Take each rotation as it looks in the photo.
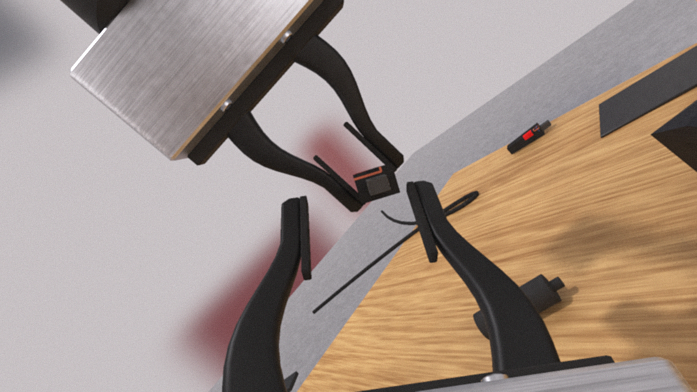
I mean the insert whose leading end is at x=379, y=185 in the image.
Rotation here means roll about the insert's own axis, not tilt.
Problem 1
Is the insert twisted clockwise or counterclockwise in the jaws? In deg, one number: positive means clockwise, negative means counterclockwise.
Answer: 30

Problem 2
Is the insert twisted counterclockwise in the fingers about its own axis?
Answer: No
